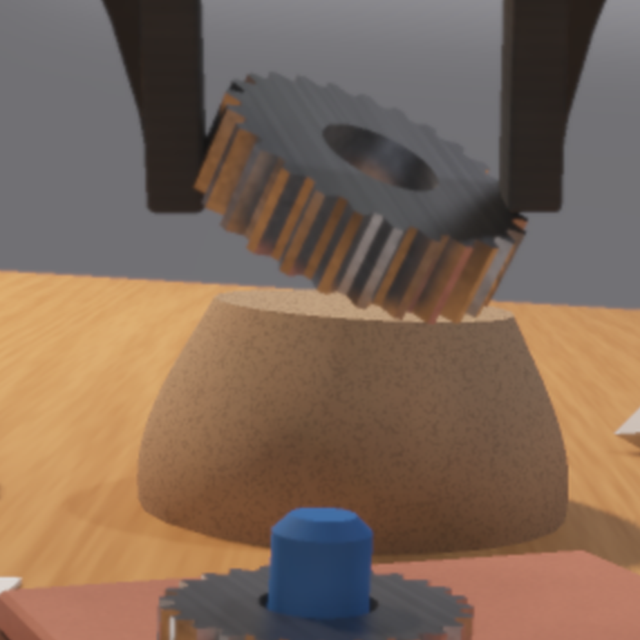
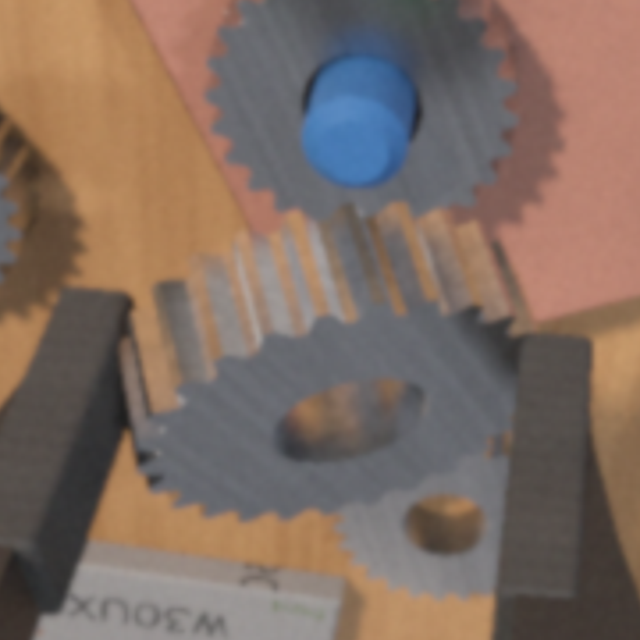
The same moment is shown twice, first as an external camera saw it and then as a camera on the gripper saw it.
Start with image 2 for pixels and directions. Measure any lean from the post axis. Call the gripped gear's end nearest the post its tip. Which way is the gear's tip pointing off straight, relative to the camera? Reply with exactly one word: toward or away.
toward

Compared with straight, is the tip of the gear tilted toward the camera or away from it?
The tip is tilted 17.9° toward the camera.

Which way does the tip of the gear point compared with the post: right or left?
Left

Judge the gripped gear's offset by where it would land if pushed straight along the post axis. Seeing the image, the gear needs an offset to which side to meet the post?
The left
